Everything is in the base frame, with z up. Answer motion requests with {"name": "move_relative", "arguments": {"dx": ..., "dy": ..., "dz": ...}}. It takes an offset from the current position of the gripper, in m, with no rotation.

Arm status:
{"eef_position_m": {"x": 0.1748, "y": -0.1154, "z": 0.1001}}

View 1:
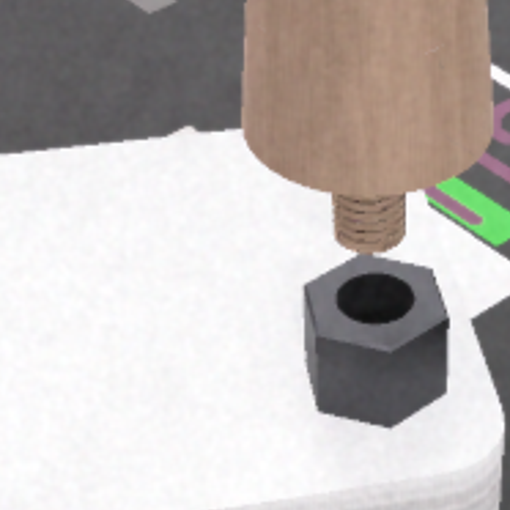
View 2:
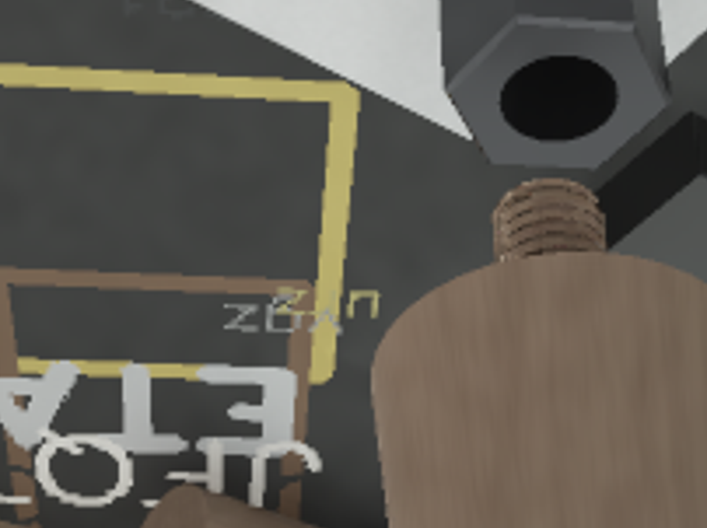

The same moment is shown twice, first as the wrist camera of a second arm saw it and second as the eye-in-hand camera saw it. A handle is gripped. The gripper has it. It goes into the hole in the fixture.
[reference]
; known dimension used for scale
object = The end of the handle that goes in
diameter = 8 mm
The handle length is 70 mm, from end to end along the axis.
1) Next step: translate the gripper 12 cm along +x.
{"name": "move_relative", "arguments": {"dx": 0.1200, "dy": 0.0000, "dz": 0.0000}}
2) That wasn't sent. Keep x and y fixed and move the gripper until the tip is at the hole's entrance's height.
{"name": "move_relative", "arguments": {"dx": 0.0000, "dy": 0.0000, "dz": -0.0106}}
